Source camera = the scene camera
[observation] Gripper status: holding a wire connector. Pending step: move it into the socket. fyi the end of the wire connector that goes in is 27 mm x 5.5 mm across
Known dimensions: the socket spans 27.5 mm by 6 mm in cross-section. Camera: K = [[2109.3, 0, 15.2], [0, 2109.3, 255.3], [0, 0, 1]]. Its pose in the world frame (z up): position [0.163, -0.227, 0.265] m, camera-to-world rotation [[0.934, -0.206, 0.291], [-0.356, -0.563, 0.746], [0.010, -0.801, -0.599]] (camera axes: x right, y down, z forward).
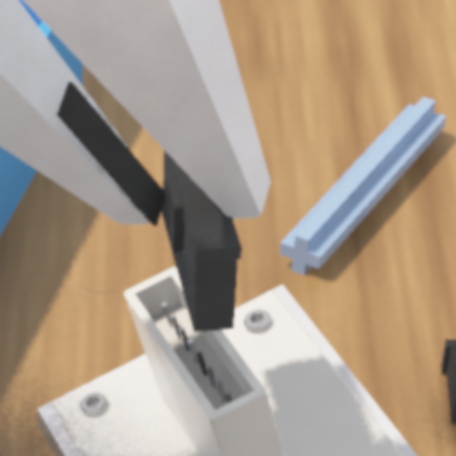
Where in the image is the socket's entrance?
(192, 340)
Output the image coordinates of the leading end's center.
(196, 271)
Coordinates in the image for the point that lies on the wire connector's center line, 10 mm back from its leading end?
(199, 214)
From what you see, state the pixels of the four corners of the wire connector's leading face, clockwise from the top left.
(162, 217), (199, 214), (233, 330), (193, 333)
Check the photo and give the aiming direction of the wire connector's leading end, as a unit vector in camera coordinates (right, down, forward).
[0.02, 0.80, 0.60]
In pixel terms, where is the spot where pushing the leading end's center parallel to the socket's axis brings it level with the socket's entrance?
(208, 308)
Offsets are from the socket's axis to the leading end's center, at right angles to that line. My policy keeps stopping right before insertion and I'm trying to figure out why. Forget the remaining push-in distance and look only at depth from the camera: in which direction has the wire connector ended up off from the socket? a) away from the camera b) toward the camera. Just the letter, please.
a
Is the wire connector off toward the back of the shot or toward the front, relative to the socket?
Toward the back
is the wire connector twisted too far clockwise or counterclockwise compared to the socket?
clockwise
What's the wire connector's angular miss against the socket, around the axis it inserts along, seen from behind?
15 degrees clockwise
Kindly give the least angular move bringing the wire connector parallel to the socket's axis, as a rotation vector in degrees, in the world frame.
[0, -17, 0]
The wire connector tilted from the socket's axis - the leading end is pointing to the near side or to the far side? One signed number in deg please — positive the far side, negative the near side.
-4
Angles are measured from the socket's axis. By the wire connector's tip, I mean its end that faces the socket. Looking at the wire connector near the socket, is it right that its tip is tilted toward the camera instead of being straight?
Yes
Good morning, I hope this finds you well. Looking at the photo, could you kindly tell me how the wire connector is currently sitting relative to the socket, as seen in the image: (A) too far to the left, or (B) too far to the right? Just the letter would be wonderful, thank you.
B
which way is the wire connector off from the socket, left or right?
right
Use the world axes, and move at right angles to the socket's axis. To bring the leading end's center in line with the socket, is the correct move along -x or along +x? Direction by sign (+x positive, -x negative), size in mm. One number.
-4
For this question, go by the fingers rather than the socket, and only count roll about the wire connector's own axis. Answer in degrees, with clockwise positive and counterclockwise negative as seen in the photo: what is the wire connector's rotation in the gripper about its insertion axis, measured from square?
-35°
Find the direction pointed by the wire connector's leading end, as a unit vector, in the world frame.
[0.03, -0.01, -1.00]
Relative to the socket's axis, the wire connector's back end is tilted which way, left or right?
Right
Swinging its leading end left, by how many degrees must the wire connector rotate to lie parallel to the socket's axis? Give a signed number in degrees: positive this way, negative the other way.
-16
